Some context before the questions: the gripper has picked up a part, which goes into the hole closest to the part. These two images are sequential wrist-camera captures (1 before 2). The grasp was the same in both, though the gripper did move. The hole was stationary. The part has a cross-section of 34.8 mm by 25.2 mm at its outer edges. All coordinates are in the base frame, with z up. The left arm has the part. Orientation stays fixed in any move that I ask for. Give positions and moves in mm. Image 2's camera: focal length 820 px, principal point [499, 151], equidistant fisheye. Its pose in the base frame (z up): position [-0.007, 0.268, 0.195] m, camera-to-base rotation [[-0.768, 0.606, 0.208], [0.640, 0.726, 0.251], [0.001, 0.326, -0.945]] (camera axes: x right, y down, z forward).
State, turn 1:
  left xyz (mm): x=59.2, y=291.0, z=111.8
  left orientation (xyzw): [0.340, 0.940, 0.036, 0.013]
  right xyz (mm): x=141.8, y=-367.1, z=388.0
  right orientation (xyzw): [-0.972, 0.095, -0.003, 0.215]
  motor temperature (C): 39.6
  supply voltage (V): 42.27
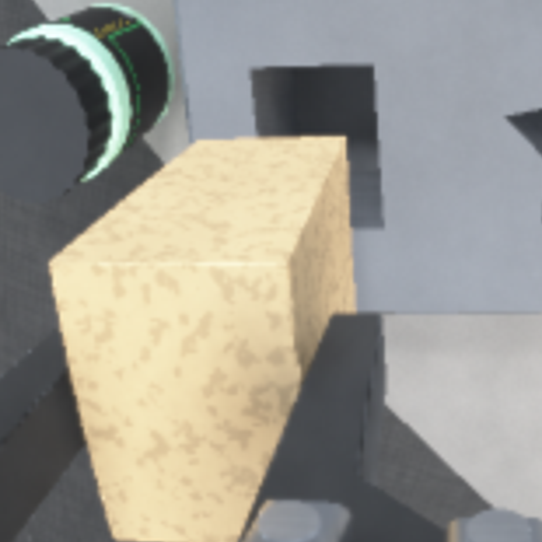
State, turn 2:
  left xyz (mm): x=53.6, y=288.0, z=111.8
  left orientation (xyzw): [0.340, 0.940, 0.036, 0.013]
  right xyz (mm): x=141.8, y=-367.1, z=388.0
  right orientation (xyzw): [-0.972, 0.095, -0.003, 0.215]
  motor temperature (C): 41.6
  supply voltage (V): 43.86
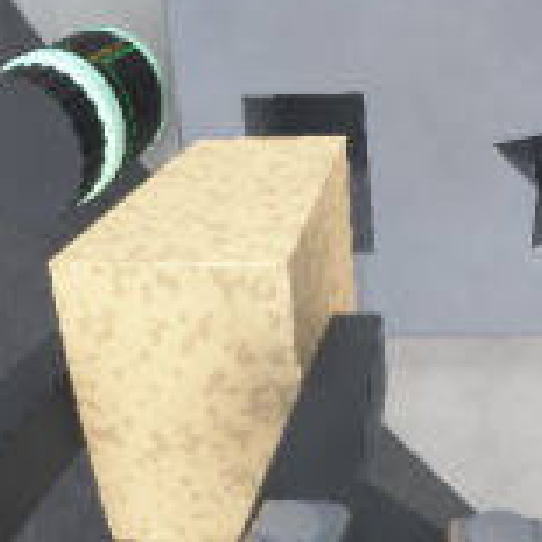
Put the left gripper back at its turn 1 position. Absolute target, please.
x=59.2, y=291.0, z=111.8
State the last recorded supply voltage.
43.86 V
